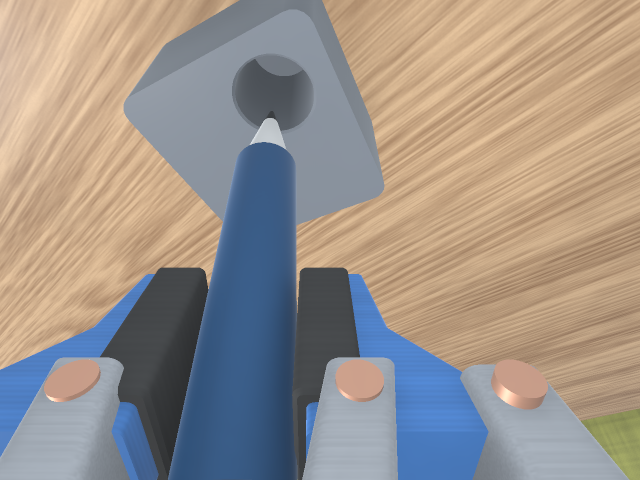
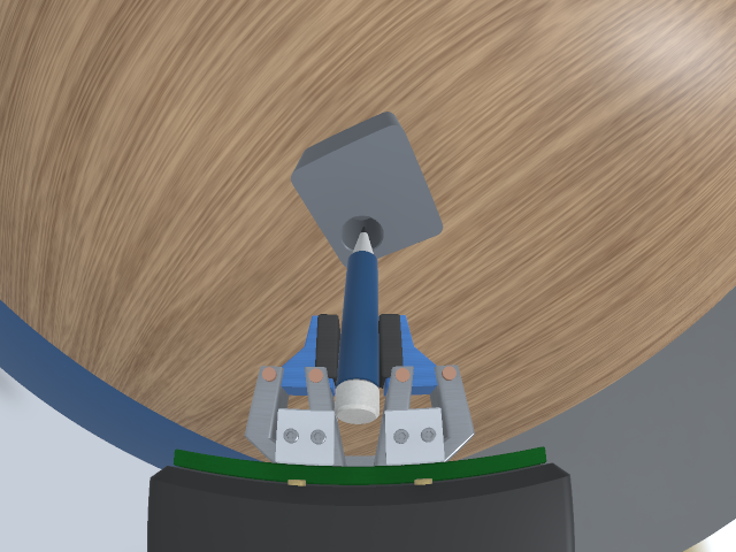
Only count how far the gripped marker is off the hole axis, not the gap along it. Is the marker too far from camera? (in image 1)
Yes
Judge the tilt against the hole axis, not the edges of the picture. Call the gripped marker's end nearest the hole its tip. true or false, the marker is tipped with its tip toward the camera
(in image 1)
false
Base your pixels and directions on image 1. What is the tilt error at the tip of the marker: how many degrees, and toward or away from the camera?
4.4° away from the camera
